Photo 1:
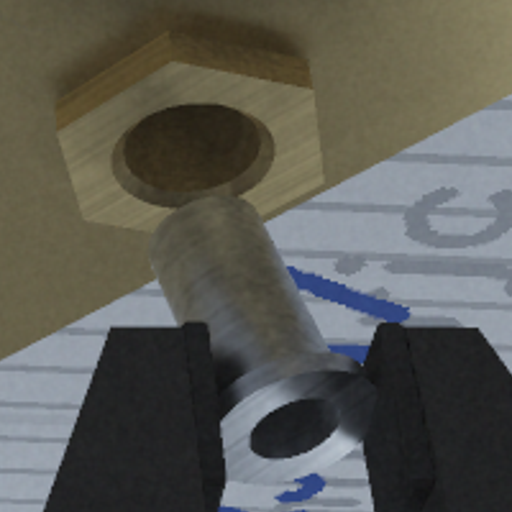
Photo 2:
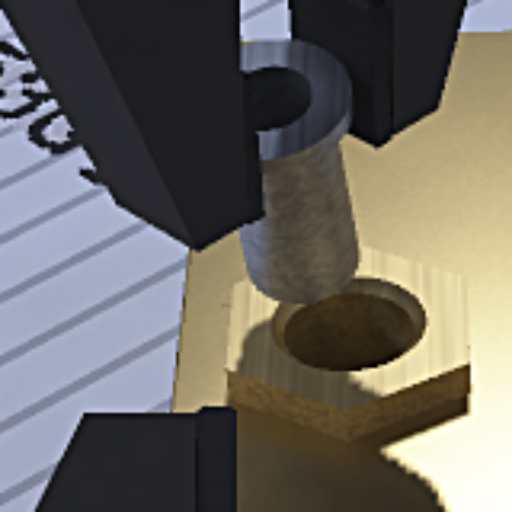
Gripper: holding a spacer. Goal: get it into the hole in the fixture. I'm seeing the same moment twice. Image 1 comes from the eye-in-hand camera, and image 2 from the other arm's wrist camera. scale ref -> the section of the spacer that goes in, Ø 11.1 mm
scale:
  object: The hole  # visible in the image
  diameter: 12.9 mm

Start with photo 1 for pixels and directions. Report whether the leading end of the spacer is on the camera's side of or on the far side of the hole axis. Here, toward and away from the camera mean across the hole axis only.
Far side
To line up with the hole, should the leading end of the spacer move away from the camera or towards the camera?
Towards
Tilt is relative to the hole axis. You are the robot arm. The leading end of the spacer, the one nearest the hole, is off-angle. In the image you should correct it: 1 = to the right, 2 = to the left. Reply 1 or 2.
1
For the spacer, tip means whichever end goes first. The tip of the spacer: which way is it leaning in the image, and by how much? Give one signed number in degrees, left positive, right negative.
13.8°
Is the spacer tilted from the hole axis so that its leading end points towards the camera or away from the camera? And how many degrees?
Away, 4.1 degrees
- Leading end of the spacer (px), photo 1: (204, 238)
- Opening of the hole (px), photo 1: (192, 158)
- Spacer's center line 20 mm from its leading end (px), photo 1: (281, 402)
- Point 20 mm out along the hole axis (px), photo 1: (214, 334)
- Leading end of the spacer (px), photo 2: (303, 259)
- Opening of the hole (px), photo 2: (348, 322)
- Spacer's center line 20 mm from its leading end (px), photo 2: (273, 120)
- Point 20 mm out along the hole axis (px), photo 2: (338, 152)
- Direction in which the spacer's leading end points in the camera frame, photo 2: [0.17, 0.65, 0.74]
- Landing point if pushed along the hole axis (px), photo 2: (306, 308)
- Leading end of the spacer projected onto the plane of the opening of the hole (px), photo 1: (198, 190)
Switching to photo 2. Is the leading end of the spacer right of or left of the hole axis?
Left
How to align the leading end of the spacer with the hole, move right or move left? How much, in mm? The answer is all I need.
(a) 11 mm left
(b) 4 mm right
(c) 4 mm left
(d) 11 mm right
b
